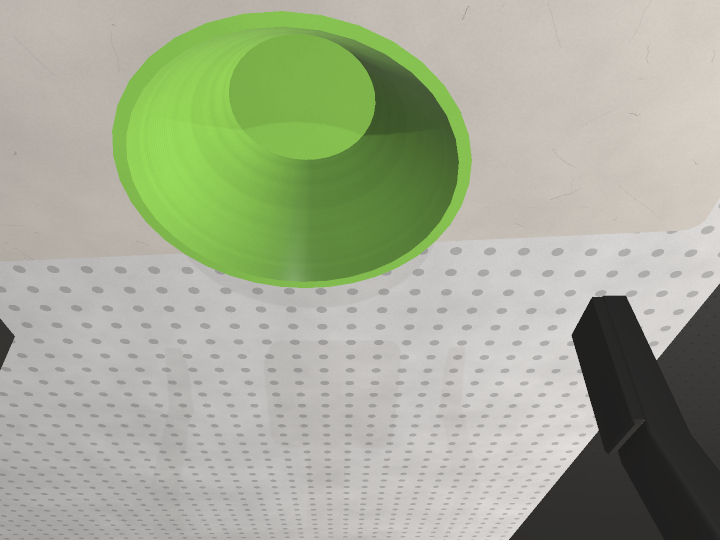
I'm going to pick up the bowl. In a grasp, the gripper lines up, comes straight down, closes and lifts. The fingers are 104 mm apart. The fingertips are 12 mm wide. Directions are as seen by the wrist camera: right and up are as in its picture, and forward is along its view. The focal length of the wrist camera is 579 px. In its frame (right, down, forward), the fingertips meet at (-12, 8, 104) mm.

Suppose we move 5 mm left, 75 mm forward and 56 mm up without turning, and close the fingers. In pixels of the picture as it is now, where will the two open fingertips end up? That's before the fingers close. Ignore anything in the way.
(134, 115) and (471, 117)

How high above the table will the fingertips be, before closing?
13 mm

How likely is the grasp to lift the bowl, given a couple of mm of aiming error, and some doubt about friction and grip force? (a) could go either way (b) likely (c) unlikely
b
